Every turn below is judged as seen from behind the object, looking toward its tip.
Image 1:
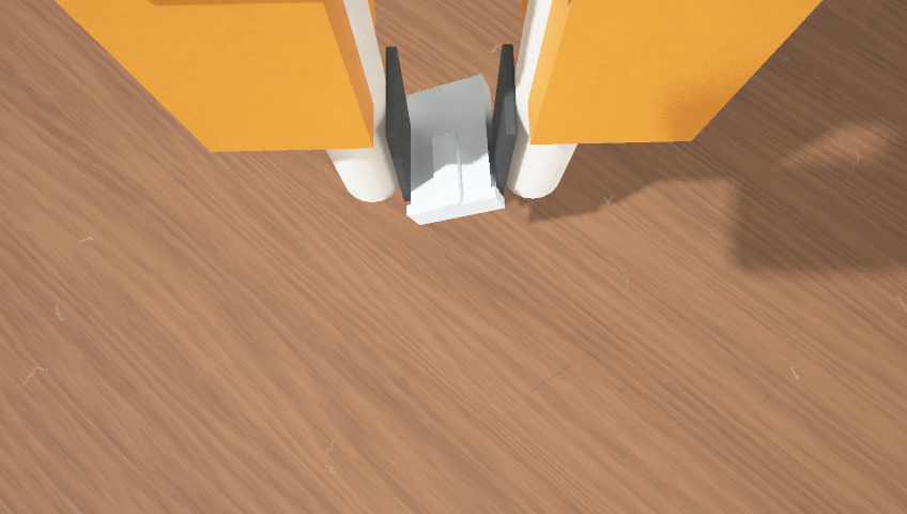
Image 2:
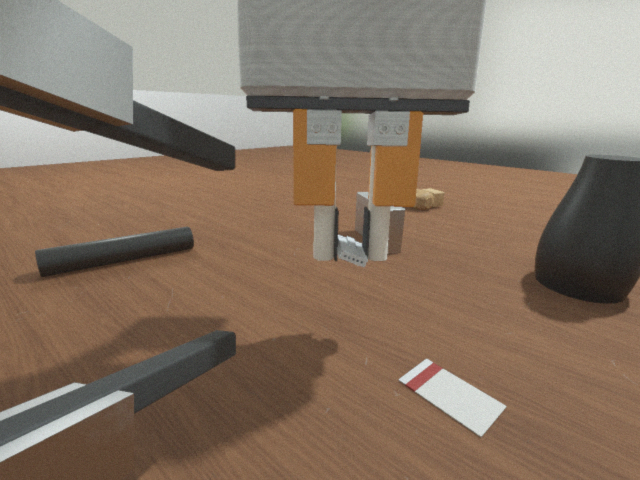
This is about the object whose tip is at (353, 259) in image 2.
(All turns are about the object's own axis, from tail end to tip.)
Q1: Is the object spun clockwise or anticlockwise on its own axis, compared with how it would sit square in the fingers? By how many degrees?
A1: anticlockwise, 21.2°
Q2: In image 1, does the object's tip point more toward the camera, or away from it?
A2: away
